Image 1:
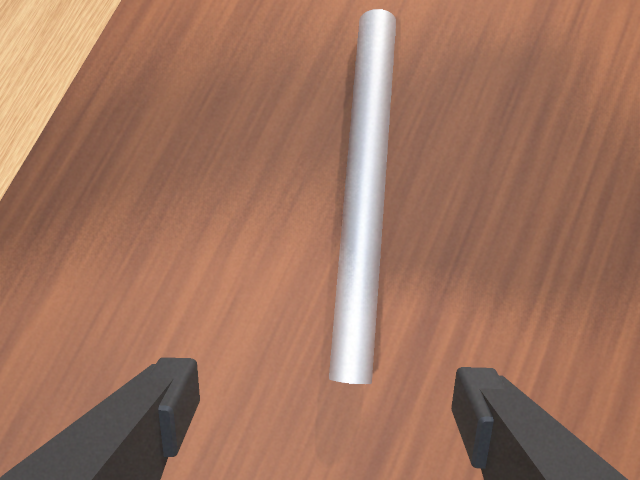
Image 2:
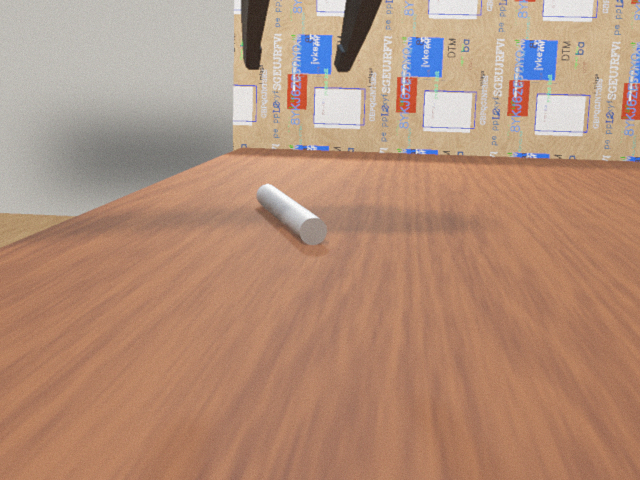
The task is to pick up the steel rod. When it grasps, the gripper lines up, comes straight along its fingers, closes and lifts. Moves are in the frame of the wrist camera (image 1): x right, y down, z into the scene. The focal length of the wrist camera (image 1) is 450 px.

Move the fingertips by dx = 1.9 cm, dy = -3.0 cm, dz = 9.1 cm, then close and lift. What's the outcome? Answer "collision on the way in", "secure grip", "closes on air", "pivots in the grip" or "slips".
closes on air

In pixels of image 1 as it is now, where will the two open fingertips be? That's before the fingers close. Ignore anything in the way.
[310, 232] and [433, 235]
